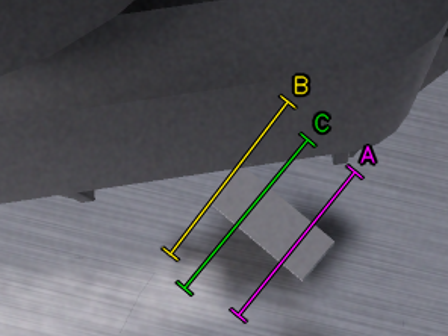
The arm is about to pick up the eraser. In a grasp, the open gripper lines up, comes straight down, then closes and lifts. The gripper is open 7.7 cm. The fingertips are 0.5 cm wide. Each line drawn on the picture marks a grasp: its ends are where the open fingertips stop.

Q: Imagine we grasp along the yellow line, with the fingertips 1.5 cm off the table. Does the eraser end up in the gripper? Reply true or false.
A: false
